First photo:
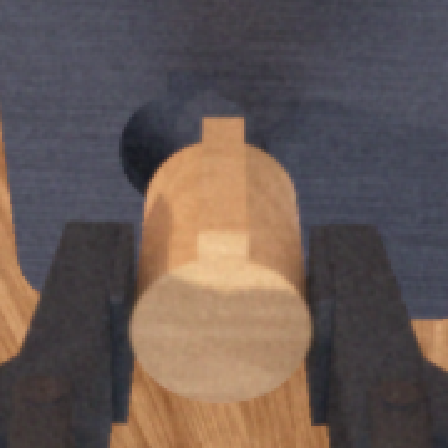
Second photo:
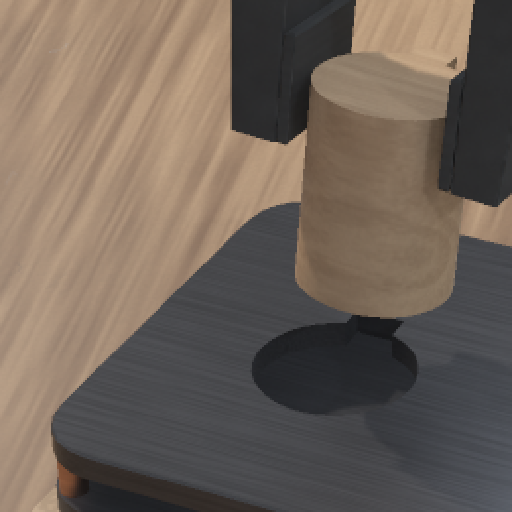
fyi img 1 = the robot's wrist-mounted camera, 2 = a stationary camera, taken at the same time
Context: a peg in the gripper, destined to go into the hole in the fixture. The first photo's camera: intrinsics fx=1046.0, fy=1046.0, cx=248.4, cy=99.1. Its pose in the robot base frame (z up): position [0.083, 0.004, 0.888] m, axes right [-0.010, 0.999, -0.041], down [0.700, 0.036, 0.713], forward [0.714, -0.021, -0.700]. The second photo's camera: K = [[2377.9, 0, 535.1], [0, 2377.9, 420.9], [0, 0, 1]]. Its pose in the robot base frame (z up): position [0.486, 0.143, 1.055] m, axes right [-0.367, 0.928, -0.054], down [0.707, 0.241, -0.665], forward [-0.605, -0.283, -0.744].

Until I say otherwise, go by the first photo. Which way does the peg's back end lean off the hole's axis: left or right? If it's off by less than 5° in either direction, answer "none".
none

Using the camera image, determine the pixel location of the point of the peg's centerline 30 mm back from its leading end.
(221, 308)

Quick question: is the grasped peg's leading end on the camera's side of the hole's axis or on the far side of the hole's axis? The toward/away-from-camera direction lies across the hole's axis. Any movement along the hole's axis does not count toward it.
Camera's side

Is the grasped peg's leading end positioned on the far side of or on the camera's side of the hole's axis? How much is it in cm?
Camera's side, 0.26 cm

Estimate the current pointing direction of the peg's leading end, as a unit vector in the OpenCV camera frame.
[-0.02, -0.44, 0.90]

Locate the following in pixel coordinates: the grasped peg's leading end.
(221, 206)

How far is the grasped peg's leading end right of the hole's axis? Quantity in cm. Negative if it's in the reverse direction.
0.64

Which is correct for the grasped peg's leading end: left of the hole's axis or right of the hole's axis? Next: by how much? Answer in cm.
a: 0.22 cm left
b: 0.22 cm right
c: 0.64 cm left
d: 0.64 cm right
d

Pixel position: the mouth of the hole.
(193, 155)

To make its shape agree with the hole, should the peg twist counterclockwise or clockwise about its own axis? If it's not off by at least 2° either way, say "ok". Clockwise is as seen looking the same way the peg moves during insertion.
ok

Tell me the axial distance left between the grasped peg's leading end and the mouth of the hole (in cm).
1.90 cm

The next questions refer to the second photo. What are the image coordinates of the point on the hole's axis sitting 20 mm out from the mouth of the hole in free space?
(334, 270)

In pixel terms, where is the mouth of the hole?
(335, 367)

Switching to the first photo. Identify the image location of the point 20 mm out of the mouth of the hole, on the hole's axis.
(184, 217)

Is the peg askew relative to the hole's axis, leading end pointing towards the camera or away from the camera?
Away

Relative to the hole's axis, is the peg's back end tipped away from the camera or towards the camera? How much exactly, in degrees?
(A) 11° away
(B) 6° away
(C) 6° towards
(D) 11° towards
C

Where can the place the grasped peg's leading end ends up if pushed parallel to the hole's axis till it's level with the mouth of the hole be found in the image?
(227, 148)

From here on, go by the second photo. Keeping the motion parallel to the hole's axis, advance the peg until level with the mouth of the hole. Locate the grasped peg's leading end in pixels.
(374, 371)

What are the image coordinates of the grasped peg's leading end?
(374, 278)
